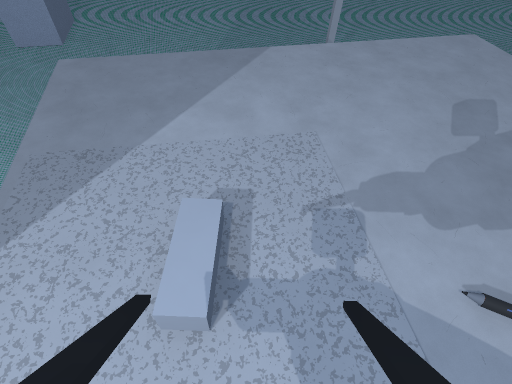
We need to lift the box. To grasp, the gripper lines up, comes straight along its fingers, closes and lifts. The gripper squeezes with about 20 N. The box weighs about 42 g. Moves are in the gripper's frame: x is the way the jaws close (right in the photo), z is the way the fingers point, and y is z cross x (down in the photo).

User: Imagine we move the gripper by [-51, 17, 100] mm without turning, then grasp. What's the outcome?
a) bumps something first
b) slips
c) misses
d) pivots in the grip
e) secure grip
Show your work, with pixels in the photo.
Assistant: Open fingertips: [130, 267] and [248, 271]
Their height above the table: 33 mm
Way in: clear.
The fingers overlap it by 4 mm from their tips.
Width at the pads: 41 mm
Once gripped, the pads press on it head-on.
Weight: about 42 g
Center of mass: [194, 258]
The pads can hold that.
Answer: e

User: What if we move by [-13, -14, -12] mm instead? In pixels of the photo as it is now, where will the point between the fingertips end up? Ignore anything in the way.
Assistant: [221, 282]

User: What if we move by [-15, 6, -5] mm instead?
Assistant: [216, 316]

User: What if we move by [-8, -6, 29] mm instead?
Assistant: [235, 271]

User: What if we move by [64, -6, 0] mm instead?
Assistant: [369, 294]

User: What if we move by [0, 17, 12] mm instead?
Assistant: [246, 320]

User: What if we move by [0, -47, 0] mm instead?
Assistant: [250, 211]

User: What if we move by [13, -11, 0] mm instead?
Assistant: [272, 280]

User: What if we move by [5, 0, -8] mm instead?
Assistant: [257, 308]
